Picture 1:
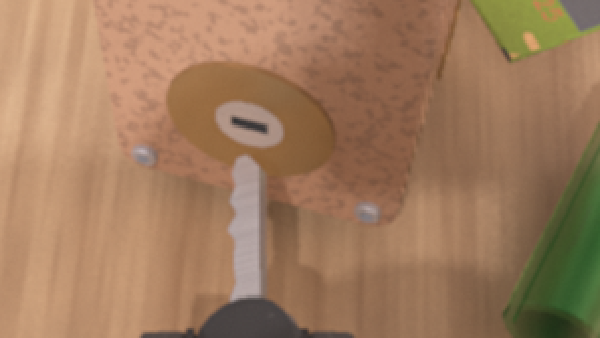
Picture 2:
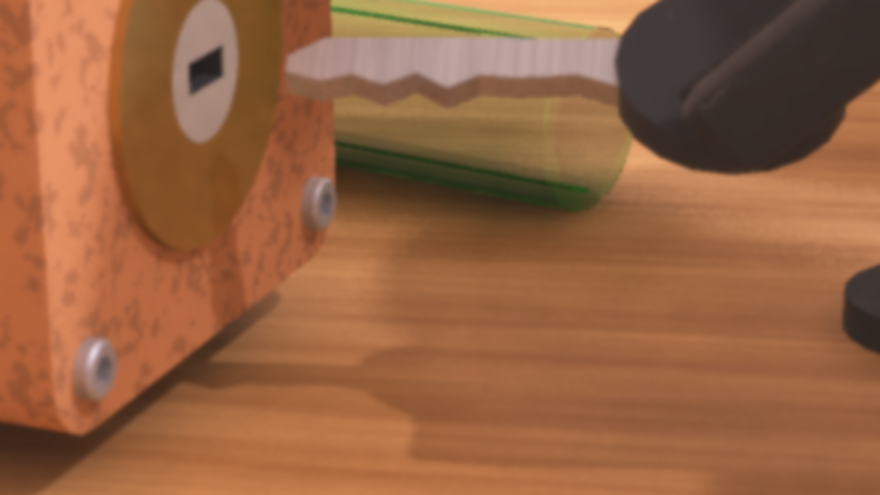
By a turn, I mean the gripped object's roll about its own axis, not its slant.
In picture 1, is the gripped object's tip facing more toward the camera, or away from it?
Away
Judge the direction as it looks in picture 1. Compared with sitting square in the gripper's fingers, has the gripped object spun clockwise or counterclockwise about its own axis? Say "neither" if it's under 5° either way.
Counterclockwise
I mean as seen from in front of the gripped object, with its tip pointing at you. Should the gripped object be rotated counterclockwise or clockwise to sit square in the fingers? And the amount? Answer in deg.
Counterclockwise, 29°
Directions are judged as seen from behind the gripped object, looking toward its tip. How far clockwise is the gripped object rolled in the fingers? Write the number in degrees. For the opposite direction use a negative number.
-29
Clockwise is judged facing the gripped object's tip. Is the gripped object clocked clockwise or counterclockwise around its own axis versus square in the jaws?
Clockwise
